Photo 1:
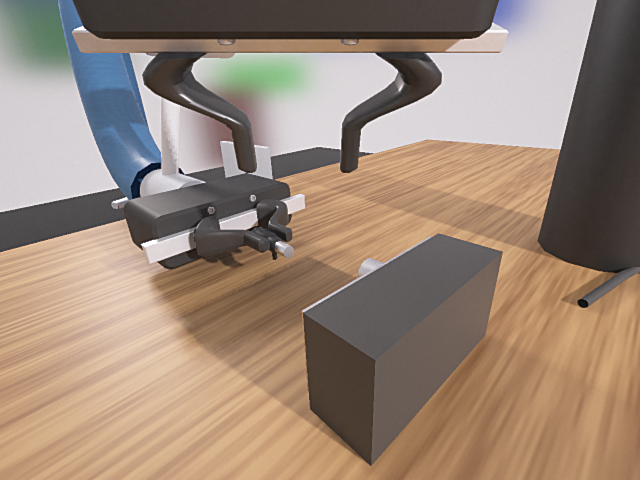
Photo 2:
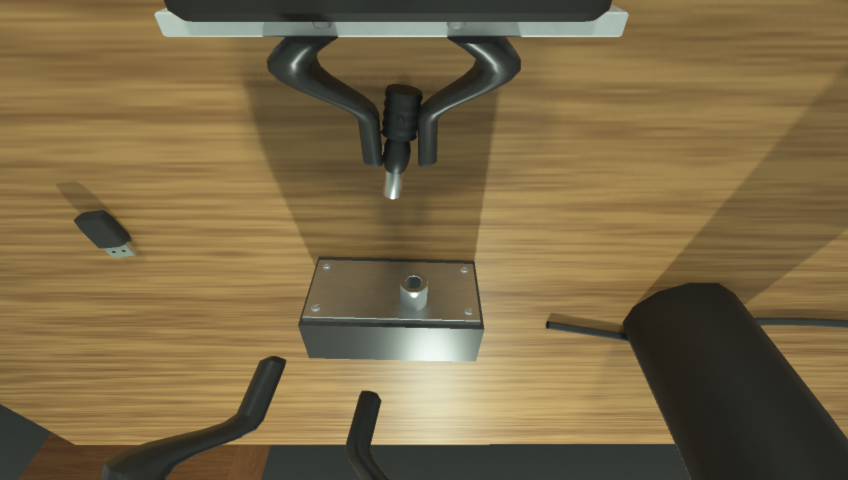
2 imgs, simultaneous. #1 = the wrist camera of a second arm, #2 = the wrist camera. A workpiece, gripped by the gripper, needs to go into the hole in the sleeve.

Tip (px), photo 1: (288, 252)
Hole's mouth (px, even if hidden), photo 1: (366, 270)
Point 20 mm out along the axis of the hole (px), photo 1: (337, 258)
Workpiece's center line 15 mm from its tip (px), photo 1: (276, 245)
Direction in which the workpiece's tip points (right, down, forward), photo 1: [0.59, 0.26, -0.77]
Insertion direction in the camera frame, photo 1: [0.69, 0.28, -0.67]
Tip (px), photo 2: (391, 194)
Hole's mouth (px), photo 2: (413, 282)
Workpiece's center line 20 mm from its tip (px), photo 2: (397, 148)
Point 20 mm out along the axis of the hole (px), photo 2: (414, 253)
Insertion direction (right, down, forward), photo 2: [-0.04, 0.74, 0.67]
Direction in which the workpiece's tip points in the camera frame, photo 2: [-0.16, 0.77, 0.62]
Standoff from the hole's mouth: 50.6 mm
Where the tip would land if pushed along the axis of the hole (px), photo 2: (393, 277)
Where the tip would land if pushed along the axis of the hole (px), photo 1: (352, 283)
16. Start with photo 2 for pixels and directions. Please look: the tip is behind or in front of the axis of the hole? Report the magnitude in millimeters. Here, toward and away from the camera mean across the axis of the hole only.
3.2 mm behind
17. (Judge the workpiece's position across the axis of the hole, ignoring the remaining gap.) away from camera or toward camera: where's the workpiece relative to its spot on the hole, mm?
away from camera, 3.2 mm
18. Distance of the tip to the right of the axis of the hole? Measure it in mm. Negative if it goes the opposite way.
-9.9
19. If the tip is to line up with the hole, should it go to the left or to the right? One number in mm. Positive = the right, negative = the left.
9.9
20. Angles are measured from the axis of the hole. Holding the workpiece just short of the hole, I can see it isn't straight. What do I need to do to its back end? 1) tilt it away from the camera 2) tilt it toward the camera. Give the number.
2
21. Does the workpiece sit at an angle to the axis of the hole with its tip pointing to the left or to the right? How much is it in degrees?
7 deg left
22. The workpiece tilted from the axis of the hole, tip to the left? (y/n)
Yes
